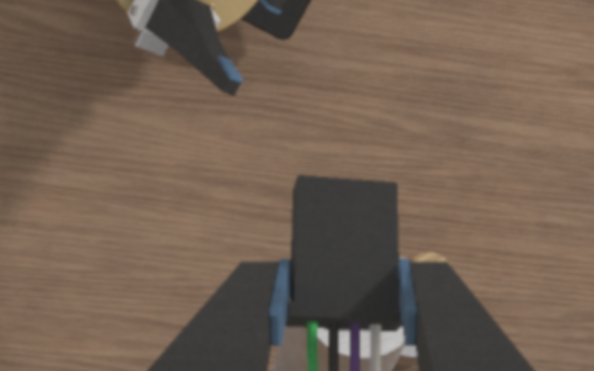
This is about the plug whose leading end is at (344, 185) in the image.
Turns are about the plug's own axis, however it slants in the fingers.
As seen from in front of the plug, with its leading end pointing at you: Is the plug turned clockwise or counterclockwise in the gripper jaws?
counterclockwise
